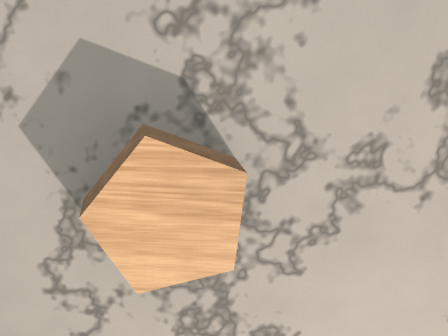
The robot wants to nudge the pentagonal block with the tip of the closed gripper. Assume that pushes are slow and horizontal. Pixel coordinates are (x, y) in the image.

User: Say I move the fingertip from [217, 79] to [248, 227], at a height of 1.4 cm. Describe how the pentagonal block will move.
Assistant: It slides, and turns clockwise by about 45° (seen from above).

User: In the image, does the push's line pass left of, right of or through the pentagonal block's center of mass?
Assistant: Right of it

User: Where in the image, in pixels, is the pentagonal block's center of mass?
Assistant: [166, 210]

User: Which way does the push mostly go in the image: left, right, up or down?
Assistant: down
